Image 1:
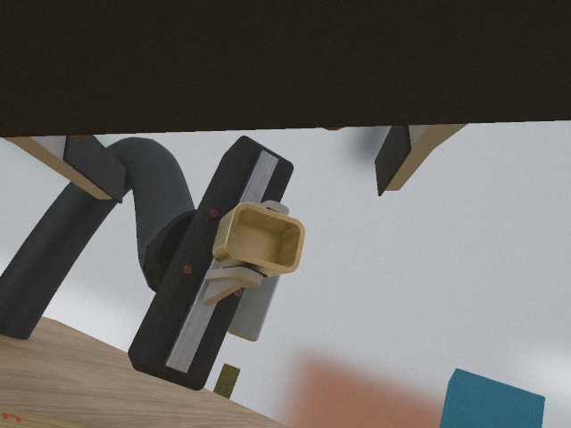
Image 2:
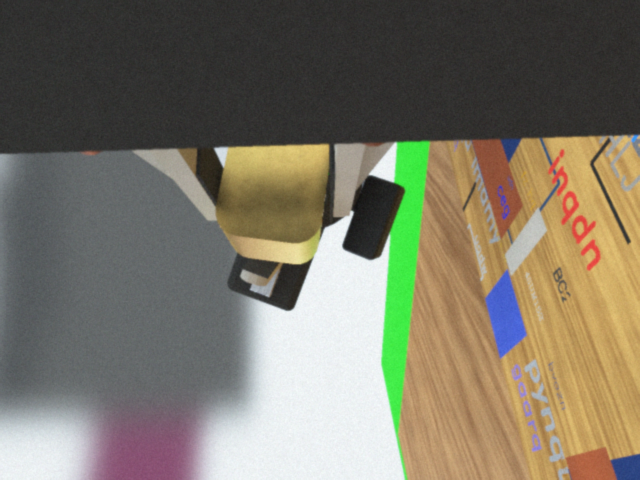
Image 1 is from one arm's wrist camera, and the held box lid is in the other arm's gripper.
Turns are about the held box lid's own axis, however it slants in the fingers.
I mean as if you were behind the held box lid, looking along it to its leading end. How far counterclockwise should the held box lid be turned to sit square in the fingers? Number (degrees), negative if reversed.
9

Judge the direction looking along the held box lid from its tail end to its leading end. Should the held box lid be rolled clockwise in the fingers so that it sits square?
No

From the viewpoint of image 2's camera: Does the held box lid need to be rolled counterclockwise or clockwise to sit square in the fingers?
Counterclockwise
